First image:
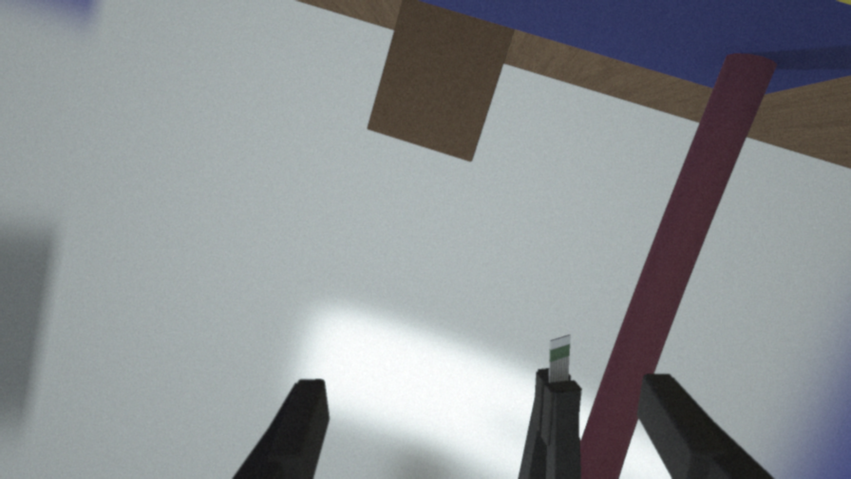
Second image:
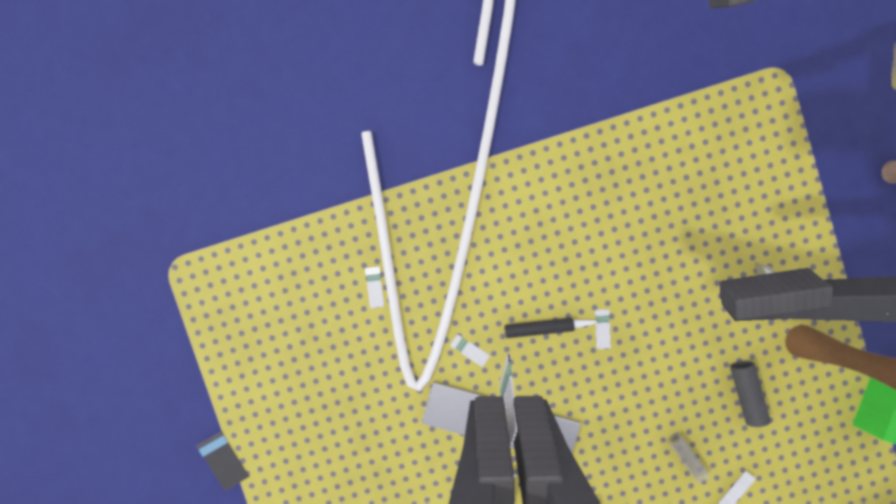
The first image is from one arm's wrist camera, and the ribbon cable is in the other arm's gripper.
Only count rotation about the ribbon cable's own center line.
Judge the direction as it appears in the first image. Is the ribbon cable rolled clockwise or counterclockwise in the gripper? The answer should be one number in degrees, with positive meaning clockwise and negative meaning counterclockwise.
-13
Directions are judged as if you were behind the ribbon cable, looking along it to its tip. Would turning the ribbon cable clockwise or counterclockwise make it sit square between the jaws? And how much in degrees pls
13 deg counterclockwise
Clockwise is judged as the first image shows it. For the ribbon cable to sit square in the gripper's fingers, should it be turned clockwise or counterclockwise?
Clockwise
